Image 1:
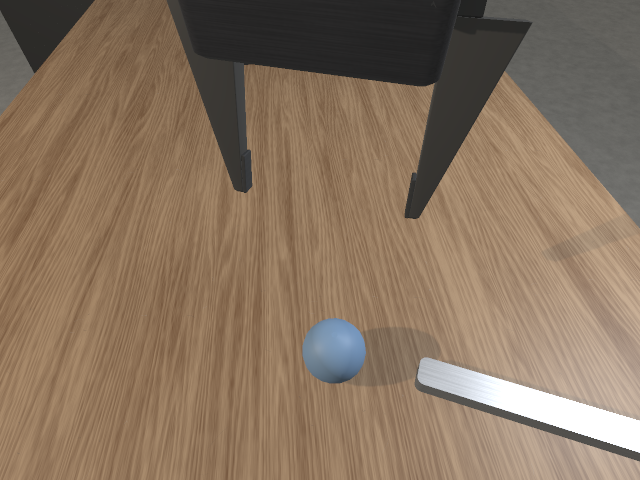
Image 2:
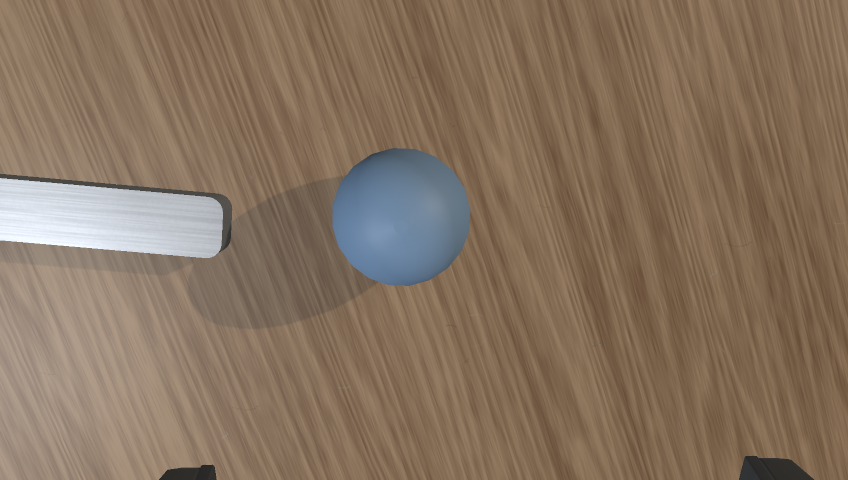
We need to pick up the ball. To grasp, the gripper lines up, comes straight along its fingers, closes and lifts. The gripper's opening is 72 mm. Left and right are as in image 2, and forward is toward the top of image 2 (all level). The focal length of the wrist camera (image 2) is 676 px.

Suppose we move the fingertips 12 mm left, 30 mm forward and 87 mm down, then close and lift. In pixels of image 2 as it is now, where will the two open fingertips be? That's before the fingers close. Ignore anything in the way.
(259, 201) and (538, 199)

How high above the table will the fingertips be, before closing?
23 mm

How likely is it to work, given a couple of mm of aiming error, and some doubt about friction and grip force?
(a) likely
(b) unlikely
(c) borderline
c

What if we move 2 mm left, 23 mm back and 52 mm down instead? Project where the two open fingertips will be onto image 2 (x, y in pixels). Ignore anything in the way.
(281, 456) and (607, 451)

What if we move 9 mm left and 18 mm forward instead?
(140, 359) and (679, 352)
